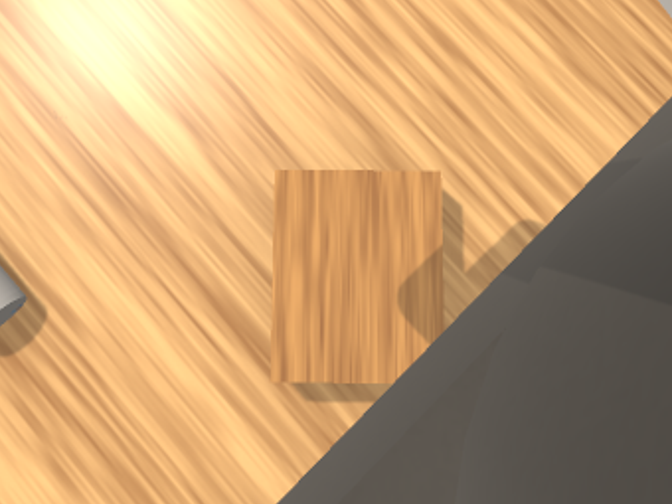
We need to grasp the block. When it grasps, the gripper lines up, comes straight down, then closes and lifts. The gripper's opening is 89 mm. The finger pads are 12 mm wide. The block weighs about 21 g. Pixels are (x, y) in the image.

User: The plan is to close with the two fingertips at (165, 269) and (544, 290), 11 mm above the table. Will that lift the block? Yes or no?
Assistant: Yes
